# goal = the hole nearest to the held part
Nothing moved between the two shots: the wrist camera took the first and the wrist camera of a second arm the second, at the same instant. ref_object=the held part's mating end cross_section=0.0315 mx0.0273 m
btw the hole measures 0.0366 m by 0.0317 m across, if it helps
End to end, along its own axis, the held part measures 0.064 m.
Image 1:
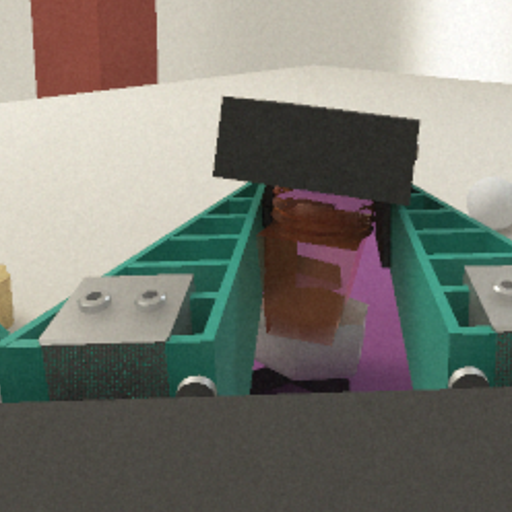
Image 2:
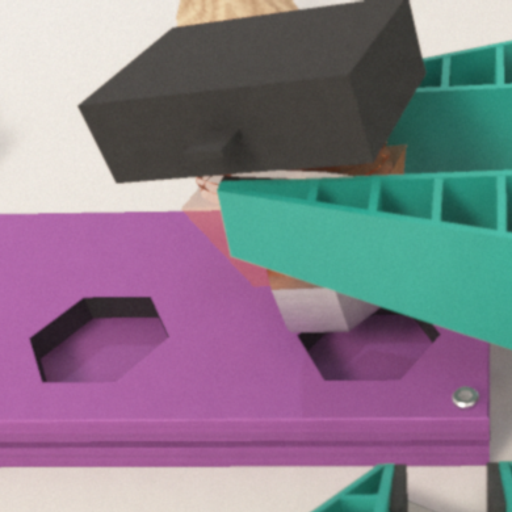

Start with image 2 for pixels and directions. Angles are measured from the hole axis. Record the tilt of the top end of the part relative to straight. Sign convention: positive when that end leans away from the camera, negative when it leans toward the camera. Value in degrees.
8°

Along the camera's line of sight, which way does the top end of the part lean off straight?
Away from the camera

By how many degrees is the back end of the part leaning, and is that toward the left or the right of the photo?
8°, toward the left.

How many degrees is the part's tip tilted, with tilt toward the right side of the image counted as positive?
8°

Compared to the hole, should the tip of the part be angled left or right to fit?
Left.

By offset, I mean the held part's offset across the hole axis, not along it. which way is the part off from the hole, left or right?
left

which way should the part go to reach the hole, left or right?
right

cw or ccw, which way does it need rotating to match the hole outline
ccw

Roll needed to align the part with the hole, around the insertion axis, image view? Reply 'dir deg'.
ccw 10

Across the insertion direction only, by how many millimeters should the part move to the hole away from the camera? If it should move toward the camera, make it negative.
-6 mm

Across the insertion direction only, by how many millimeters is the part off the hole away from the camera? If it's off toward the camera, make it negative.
+6 mm

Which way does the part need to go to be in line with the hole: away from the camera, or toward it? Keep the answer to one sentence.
It needs to go toward the camera.
